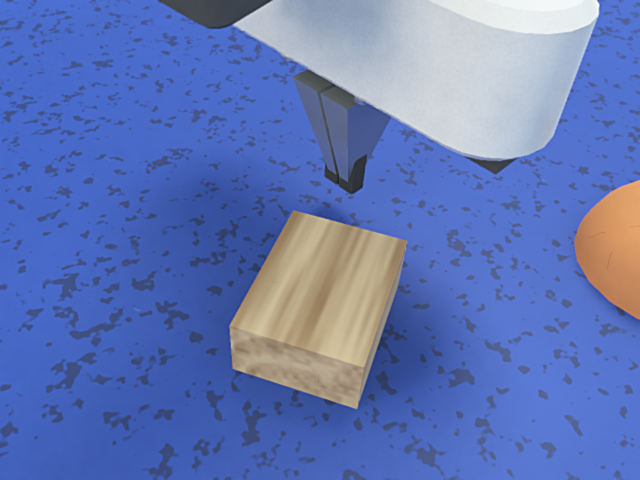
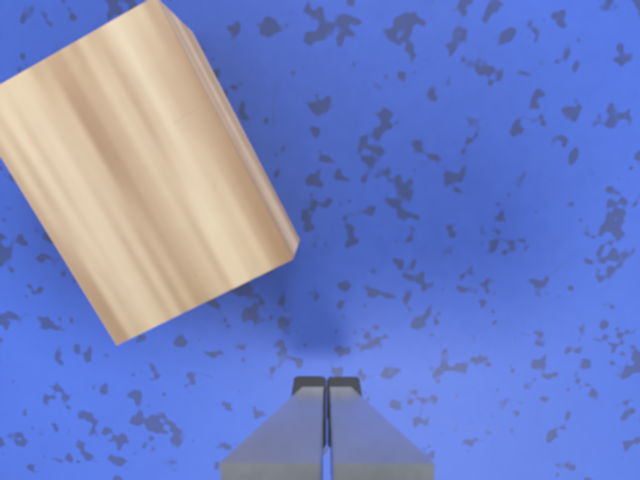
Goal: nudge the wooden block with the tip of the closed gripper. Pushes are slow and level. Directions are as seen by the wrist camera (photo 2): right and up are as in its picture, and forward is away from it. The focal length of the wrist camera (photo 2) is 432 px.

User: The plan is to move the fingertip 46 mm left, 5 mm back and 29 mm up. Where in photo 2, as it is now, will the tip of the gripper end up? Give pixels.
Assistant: [124, 267]

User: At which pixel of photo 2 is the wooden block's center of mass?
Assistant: [156, 180]

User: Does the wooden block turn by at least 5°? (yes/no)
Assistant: yes
